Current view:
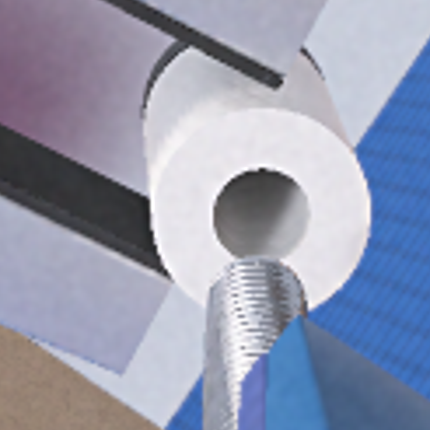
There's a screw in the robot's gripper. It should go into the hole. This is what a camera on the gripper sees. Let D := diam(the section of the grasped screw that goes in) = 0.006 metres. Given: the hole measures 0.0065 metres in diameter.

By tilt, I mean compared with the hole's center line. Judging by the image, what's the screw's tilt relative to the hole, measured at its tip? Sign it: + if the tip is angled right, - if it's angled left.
5°

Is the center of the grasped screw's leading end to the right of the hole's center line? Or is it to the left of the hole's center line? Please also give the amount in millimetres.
left, 1.5 mm

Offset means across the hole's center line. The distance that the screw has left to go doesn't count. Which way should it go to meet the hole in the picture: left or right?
Right
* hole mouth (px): (261, 216)
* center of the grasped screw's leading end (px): (256, 300)
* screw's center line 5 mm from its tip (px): (256, 335)
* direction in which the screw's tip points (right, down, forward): [0.00, -0.50, 0.87]
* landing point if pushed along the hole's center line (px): (238, 217)
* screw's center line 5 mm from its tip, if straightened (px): (262, 327)
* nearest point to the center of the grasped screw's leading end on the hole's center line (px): (282, 299)
